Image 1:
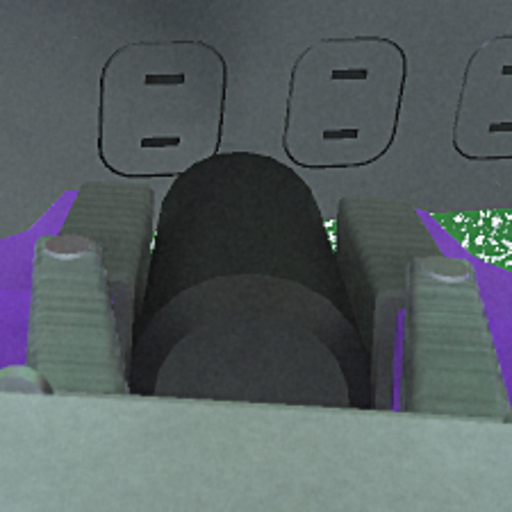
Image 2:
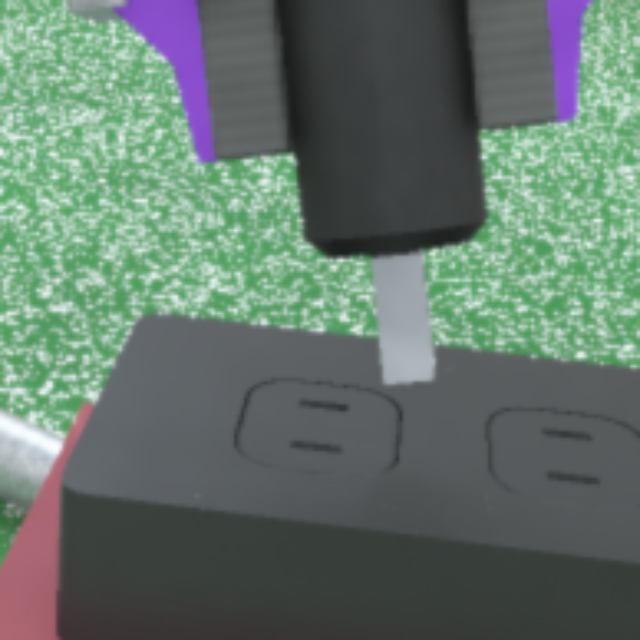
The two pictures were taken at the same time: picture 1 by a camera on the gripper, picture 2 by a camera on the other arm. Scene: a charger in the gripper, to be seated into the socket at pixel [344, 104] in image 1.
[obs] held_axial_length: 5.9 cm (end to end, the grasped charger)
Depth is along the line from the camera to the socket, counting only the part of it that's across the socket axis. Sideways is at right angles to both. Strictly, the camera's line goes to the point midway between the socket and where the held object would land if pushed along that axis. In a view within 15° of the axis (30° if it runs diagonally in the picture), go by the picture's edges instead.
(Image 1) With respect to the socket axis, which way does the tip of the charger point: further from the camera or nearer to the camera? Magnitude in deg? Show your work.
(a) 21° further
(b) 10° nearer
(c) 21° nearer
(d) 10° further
Tip at (236, 184)
50 mm back along its center line: (247, 355)
If it were straight, that would be at (338, 468)
The difference has a component of 114.3 px nearer to the camera
At about 6.51 px/mm, that's 114.3 / 6.51 = 17.6 mm
Its rear end leans asin(17.6 / 50) = 21° that way, so its tip points further from the camera
=> a
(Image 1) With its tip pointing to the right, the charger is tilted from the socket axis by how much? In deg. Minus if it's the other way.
3
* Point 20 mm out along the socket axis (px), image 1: (388, 170)
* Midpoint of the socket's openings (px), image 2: (569, 455)
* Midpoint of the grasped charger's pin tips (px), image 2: (410, 377)
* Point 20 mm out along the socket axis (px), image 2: (592, 319)
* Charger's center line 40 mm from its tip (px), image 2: (378, 65)
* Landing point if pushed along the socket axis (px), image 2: (400, 459)
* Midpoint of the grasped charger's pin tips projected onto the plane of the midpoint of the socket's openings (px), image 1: (221, 142)
